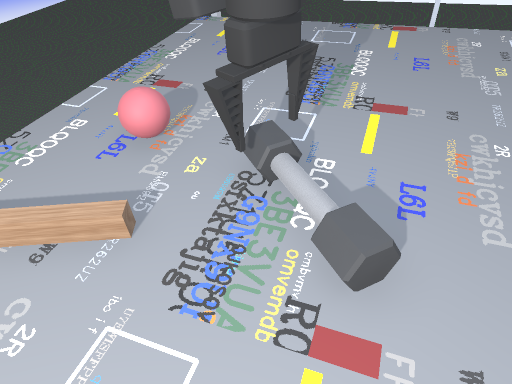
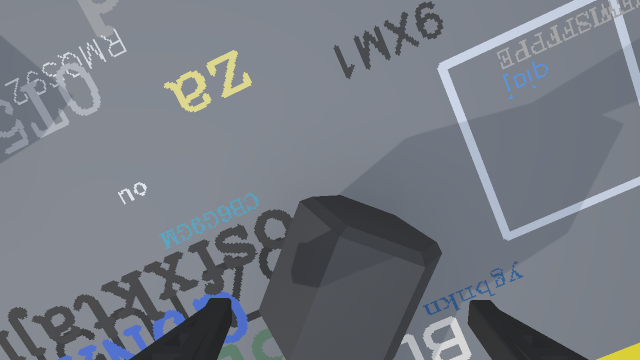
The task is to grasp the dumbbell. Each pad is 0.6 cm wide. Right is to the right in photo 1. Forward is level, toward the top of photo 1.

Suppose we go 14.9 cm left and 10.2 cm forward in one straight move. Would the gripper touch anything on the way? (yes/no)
yes
